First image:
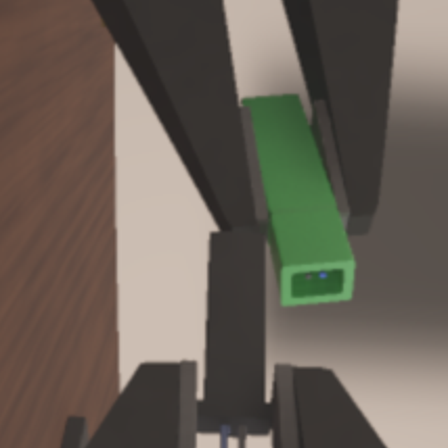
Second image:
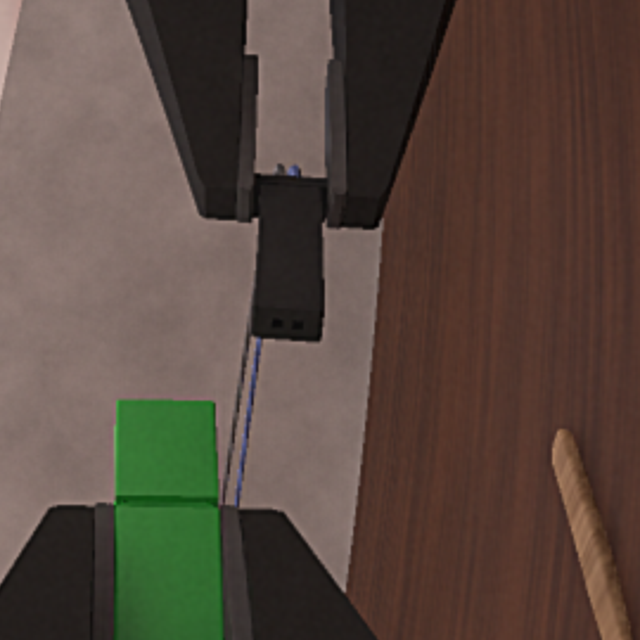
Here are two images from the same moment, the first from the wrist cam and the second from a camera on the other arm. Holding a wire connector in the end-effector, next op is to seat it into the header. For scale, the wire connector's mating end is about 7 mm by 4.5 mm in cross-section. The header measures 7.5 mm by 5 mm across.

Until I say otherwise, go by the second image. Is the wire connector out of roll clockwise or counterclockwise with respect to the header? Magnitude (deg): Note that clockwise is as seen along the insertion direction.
clockwise, 4°

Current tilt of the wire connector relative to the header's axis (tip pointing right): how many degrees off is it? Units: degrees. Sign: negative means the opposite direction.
-6

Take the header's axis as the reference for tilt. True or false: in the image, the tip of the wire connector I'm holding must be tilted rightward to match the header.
True

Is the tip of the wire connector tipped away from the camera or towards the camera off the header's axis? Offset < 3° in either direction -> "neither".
towards

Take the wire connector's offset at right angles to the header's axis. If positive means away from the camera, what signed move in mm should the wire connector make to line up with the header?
+10.7 mm
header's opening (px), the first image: (317,283)
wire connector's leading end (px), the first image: (236,241)
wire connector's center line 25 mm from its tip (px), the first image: (233,422)
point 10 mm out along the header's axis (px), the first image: (331,335)
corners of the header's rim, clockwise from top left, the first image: (291,273), (345,268), (342,293), (290,298)
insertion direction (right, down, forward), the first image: [-0.09, -0.78, 0.62]
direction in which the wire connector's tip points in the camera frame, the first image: [0.04, -0.90, 0.43]
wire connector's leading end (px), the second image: (287,324)
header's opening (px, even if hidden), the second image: (164,420)
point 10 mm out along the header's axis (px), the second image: (162,345)
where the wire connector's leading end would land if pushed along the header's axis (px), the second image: (290,352)
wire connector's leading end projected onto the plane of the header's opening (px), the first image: (233,223)

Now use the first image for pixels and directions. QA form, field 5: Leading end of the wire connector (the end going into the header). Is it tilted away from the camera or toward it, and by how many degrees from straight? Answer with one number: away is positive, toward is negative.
-11°

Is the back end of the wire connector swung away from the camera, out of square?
Yes
